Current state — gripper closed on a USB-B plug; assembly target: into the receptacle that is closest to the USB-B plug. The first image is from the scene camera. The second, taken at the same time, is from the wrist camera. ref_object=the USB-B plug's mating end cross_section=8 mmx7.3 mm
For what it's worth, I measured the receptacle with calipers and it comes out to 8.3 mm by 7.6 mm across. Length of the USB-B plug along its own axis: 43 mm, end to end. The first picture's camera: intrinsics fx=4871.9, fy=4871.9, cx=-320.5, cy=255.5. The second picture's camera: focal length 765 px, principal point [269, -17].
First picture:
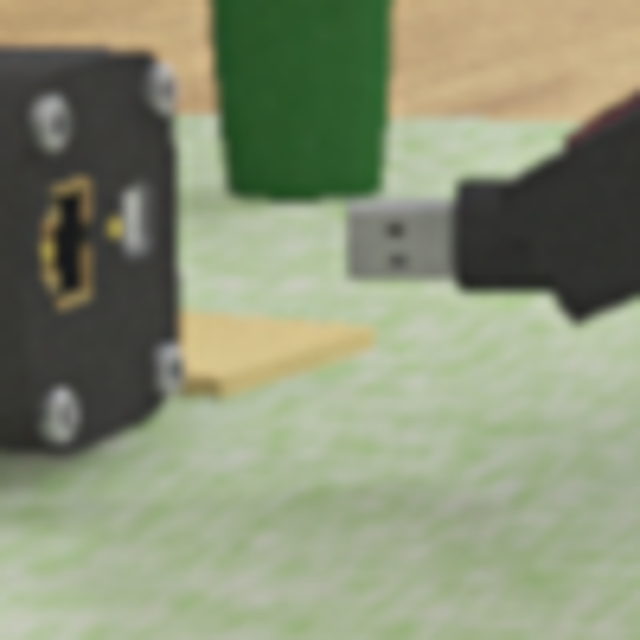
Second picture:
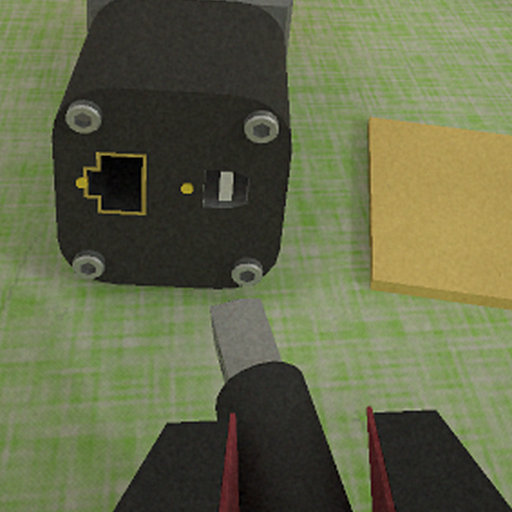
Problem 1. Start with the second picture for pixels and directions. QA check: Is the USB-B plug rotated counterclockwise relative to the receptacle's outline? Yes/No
Yes
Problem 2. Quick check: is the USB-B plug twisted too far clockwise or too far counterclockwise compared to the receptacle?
counterclockwise
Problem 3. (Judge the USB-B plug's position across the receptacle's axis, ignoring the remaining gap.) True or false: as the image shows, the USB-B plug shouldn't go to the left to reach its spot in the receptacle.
False
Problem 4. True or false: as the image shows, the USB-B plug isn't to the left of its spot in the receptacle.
True
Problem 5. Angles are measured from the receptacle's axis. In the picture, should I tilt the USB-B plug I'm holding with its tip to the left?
No
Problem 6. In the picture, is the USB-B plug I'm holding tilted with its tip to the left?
Yes
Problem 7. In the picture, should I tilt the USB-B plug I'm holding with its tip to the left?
No
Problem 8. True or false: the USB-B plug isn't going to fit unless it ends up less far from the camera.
True
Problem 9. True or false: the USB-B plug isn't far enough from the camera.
False
